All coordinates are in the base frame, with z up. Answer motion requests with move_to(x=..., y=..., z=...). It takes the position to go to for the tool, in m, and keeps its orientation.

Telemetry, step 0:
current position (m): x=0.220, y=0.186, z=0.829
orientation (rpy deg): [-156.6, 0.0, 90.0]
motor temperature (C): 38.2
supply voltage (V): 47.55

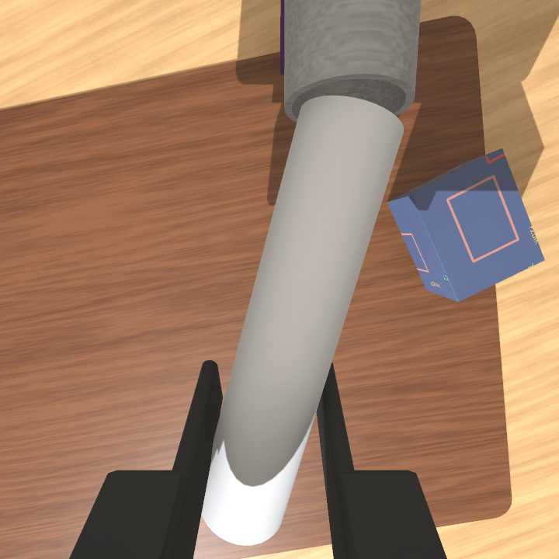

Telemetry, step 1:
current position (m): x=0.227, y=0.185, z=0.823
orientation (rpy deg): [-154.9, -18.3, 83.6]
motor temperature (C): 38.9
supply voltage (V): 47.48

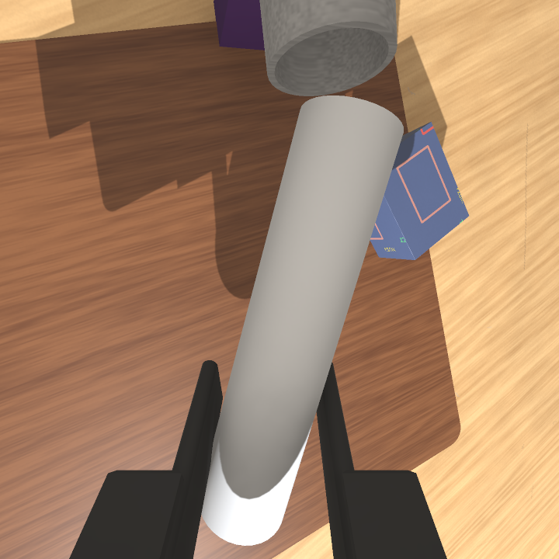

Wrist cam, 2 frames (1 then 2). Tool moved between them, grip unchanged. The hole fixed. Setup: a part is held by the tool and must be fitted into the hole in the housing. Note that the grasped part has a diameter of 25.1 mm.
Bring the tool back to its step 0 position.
move_to(x=0.220, y=0.186, z=0.829)
